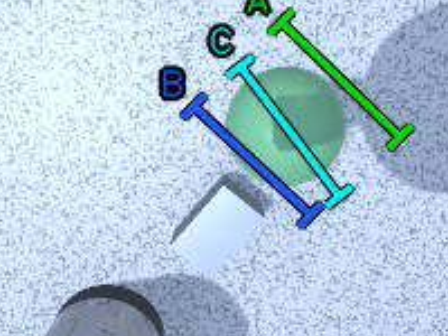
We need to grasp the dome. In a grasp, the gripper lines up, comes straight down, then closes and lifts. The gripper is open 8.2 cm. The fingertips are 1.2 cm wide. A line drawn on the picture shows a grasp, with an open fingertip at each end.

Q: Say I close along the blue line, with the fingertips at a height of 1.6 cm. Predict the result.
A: It slips out of the fingers as they lift.
